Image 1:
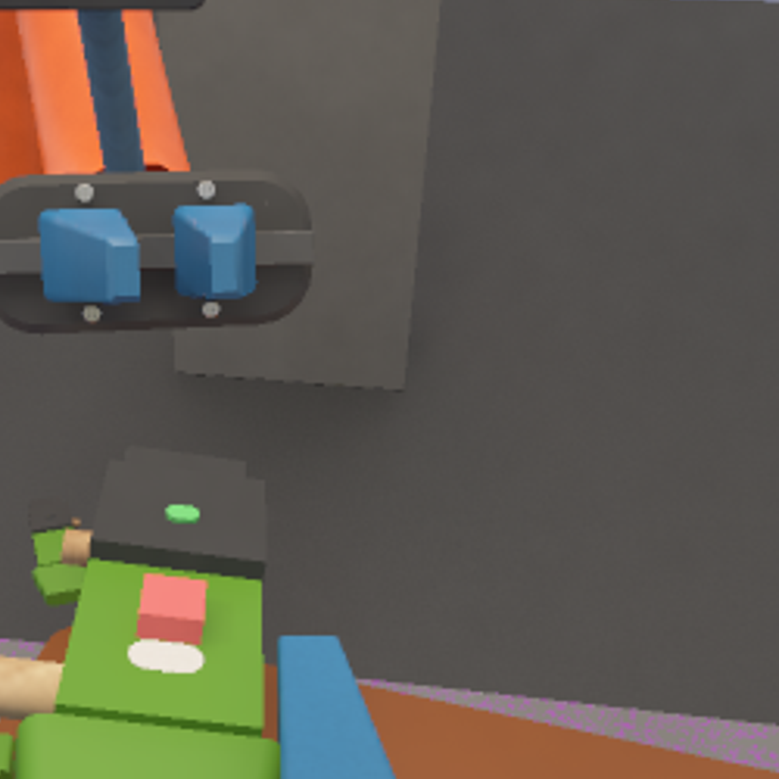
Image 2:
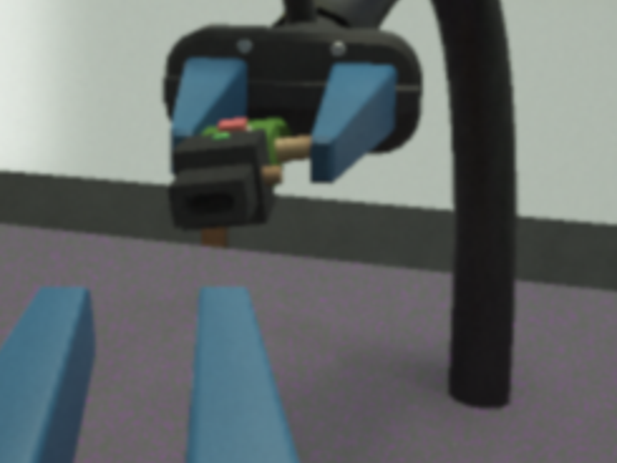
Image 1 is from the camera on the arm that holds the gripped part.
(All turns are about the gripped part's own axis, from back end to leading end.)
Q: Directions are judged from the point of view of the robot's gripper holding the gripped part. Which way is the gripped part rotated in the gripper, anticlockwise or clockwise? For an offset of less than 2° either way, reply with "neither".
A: Clockwise
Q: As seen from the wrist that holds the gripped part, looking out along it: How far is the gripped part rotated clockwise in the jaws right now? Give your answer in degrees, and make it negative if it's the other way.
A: 9
